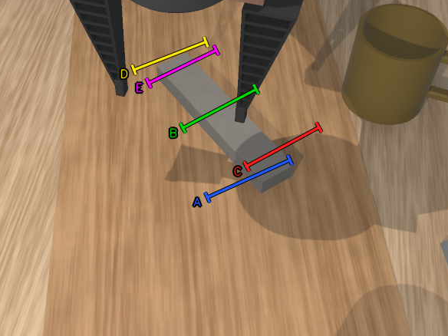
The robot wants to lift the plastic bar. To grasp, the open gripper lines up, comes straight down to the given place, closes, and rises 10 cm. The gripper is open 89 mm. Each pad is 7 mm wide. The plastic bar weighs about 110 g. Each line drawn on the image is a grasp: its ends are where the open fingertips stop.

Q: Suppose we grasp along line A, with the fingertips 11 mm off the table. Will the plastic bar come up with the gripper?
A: Yes.
